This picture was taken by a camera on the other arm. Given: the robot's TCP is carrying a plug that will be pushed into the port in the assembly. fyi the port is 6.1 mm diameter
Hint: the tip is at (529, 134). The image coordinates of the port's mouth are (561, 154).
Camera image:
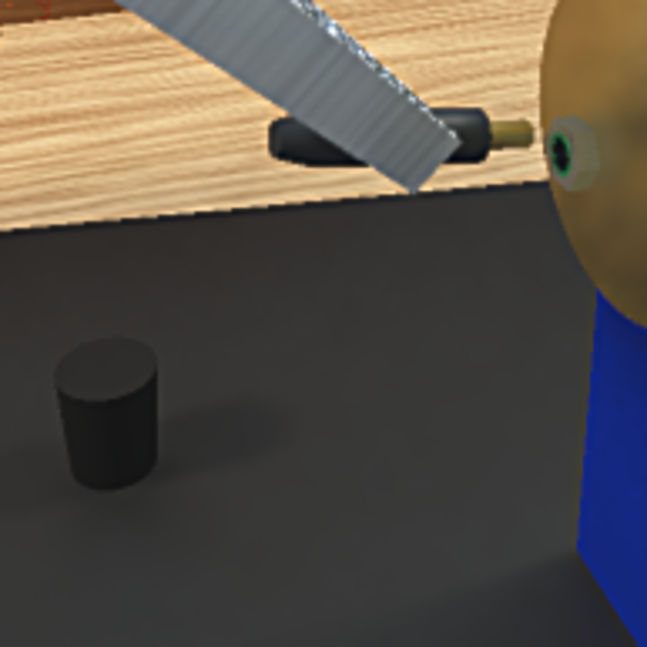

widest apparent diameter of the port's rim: 35 px
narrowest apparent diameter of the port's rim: 15 px
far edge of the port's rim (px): (553, 155)
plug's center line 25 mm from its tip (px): (408, 136)
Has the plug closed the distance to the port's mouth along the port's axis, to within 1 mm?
yes
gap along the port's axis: 0.5 mm
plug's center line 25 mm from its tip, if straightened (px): (403, 152)
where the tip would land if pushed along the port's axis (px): (532, 134)
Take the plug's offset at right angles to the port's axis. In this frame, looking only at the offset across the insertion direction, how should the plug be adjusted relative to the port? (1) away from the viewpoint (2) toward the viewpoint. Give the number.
2
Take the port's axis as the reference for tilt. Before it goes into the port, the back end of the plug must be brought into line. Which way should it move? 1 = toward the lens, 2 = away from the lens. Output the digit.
2
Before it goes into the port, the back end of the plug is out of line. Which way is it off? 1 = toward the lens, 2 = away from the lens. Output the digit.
1
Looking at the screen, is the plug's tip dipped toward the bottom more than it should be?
Yes
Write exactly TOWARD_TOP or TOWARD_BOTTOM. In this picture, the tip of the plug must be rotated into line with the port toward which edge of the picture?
TOWARD_TOP
